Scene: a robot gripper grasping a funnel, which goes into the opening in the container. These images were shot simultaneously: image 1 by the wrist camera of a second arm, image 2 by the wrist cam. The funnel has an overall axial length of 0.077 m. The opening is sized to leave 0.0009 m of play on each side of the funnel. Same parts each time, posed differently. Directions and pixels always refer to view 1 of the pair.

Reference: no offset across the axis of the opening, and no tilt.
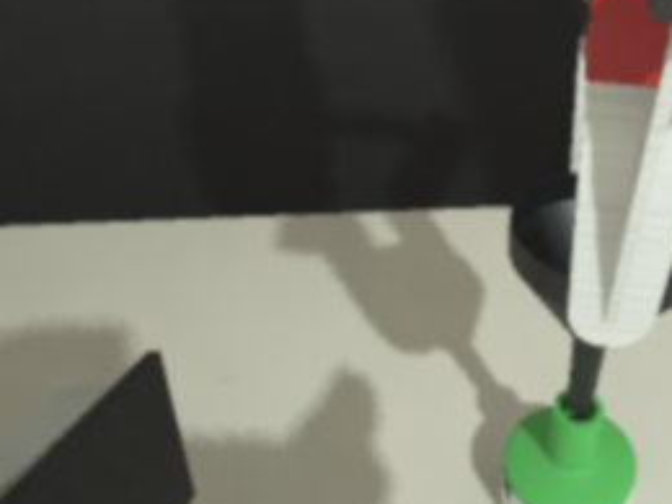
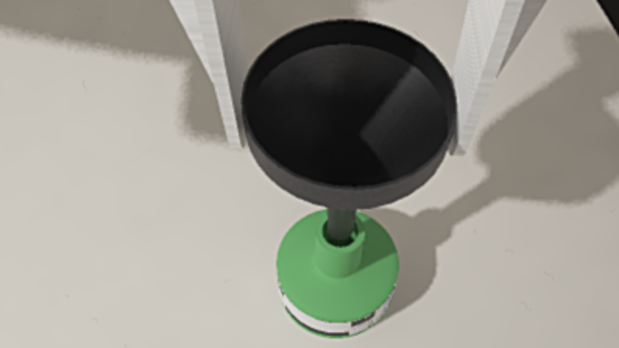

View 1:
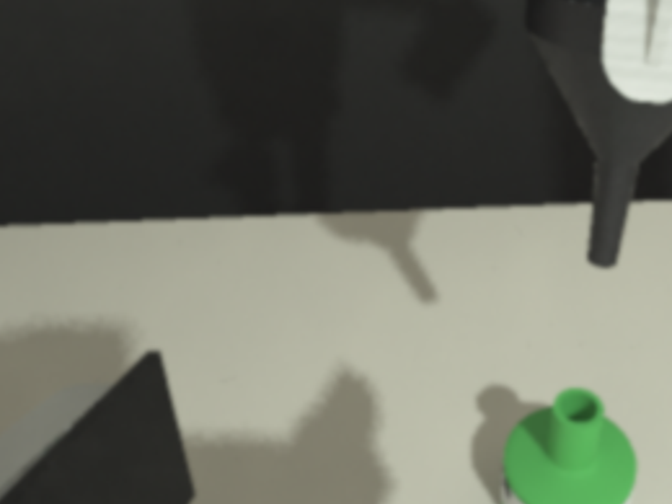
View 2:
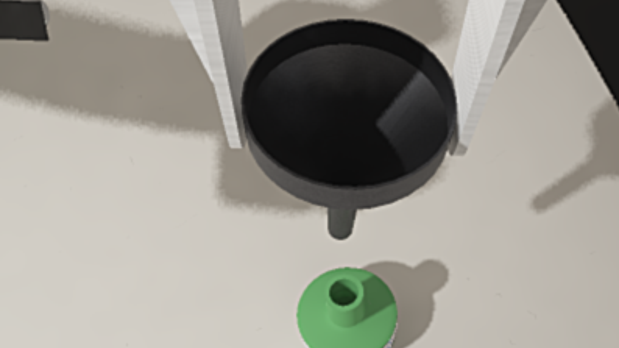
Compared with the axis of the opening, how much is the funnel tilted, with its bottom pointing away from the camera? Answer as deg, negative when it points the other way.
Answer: -5
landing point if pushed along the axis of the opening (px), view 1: [578, 402]

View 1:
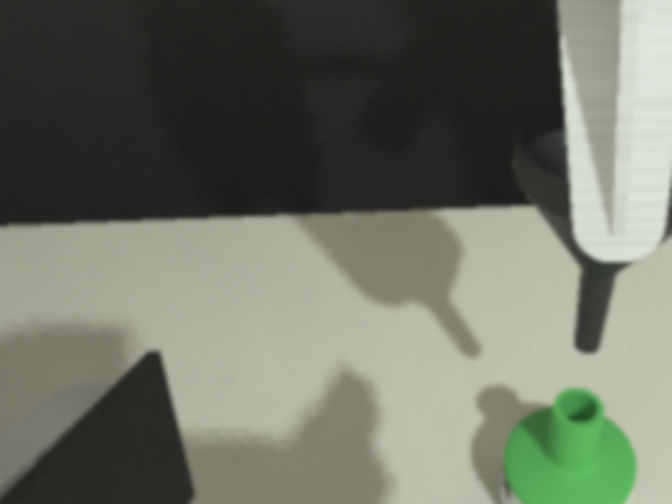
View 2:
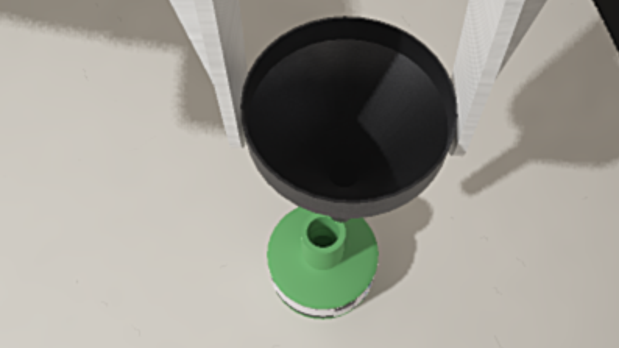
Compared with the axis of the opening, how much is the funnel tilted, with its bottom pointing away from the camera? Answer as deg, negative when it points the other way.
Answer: 0
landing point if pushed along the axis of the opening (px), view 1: [578, 393]
